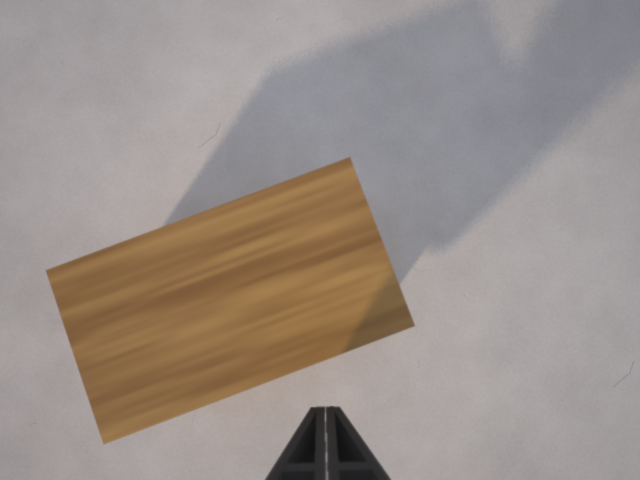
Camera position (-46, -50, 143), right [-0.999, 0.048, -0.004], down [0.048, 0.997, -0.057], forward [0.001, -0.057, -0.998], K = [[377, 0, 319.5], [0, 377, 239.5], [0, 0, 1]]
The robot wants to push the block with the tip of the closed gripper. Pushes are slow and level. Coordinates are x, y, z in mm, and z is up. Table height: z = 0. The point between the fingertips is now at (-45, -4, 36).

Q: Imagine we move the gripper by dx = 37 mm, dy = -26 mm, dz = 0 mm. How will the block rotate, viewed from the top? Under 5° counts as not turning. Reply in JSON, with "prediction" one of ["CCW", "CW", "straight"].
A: {"prediction": "CW"}

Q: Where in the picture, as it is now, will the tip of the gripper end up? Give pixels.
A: (189, 338)

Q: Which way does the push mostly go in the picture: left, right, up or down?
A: left

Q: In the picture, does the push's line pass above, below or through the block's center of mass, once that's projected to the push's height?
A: Below it

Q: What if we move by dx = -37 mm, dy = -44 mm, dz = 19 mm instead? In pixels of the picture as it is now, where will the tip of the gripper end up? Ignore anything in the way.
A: (477, 262)
